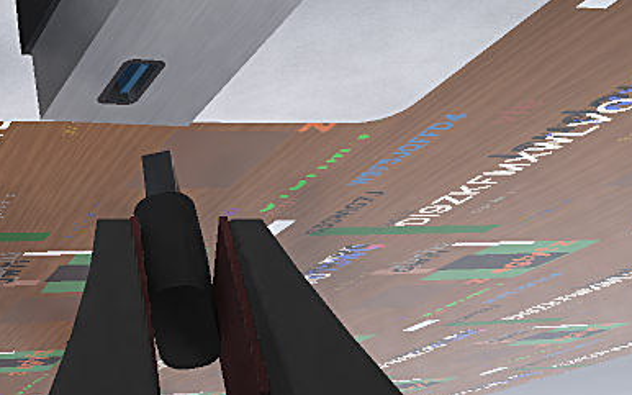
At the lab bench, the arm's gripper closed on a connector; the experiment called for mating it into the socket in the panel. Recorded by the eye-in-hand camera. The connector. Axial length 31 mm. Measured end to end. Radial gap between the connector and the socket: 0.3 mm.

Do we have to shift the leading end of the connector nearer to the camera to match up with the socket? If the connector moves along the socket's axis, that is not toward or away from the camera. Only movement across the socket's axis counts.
No

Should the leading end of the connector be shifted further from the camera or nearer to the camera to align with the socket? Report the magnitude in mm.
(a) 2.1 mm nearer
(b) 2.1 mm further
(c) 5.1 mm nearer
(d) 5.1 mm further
d

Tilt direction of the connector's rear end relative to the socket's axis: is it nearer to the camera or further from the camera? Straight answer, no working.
Nearer

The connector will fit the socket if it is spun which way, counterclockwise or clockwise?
clockwise

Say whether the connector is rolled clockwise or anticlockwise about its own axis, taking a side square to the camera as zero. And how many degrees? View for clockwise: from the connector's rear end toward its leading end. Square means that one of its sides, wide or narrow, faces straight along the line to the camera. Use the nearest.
5 degrees anticlockwise

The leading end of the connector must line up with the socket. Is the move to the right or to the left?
Left

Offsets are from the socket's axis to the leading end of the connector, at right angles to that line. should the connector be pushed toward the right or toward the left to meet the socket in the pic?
toward the left

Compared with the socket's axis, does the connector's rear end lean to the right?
No

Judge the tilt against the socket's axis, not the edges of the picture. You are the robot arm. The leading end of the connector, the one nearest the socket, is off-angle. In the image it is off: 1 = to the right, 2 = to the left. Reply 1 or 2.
1

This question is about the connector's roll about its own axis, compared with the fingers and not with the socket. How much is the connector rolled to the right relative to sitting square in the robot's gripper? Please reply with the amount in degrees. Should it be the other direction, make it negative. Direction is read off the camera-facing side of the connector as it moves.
-15
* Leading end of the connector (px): [163, 181]
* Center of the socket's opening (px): [130, 82]
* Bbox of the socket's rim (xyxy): [102, 62, 159, 101]
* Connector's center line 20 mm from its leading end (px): [176, 272]
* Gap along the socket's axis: 20.8 mm
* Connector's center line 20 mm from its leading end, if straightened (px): [186, 306]
